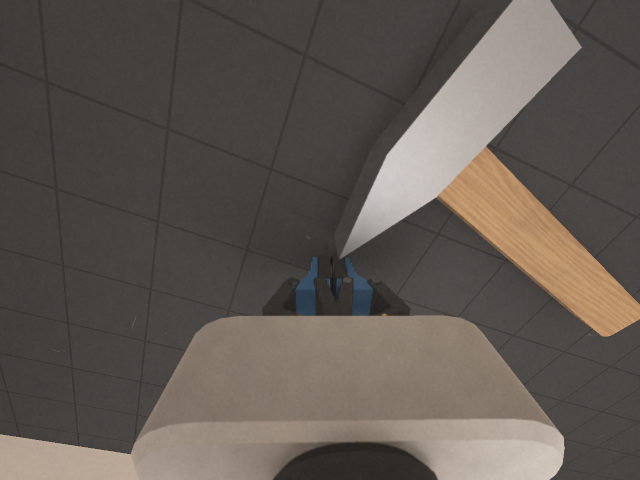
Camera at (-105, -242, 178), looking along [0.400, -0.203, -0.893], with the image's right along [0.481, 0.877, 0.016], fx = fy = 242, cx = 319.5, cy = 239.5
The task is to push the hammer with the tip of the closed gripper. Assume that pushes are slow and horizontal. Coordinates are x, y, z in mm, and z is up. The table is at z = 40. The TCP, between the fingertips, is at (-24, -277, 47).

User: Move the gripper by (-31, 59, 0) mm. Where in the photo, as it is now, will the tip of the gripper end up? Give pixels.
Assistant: (399, 183)

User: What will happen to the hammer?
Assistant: It slides, and turns clockwise by about 20° (seen from above).
